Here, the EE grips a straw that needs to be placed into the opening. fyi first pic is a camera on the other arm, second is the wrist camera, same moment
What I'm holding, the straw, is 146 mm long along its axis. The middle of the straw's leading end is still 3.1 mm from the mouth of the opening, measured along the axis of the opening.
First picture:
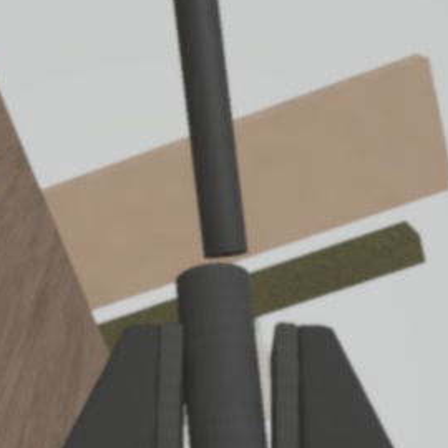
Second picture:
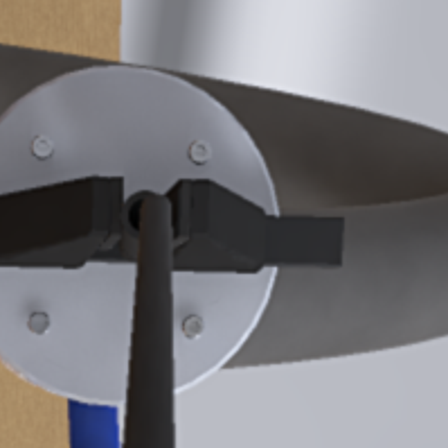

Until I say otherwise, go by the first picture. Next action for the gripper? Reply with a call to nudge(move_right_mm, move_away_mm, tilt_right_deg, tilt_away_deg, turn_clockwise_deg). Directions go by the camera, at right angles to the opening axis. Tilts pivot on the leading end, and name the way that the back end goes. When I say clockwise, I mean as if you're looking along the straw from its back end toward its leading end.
nudge(-1.8, -0.7, 1, 20, 0)
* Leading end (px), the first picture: (226, 255)
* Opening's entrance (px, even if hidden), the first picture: (212, 279)
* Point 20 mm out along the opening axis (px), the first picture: (197, 123)
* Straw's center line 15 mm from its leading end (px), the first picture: (210, 121)
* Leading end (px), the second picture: (156, 209)
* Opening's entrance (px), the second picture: (144, 215)
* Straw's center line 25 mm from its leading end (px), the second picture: (155, 246)
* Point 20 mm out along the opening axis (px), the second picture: (148, 198)
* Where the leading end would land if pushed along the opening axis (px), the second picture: (155, 211)
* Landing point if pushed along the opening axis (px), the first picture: (228, 280)
